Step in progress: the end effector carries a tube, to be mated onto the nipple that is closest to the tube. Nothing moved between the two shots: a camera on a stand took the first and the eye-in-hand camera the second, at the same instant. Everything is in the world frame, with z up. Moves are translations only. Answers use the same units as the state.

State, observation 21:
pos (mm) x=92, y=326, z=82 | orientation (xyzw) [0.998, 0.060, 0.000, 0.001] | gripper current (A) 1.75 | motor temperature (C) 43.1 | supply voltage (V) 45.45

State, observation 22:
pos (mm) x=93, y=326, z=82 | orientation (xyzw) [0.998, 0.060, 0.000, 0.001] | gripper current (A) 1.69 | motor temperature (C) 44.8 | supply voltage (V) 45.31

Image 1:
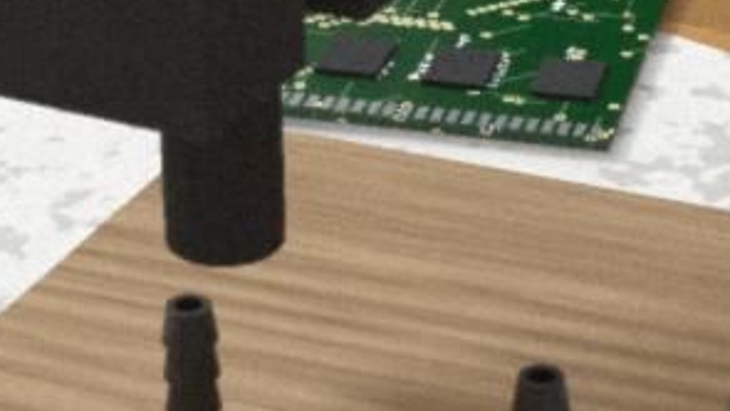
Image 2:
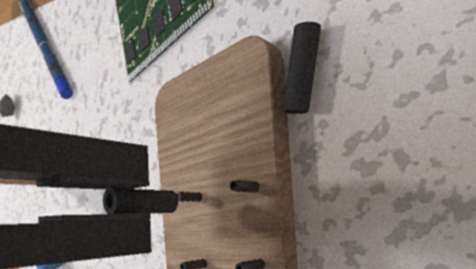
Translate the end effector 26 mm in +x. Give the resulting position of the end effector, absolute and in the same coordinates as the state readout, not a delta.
x=119, y=326, z=82

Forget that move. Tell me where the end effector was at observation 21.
x=92, y=326, z=82

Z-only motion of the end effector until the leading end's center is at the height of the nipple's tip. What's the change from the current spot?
x=0, y=0, z=-9
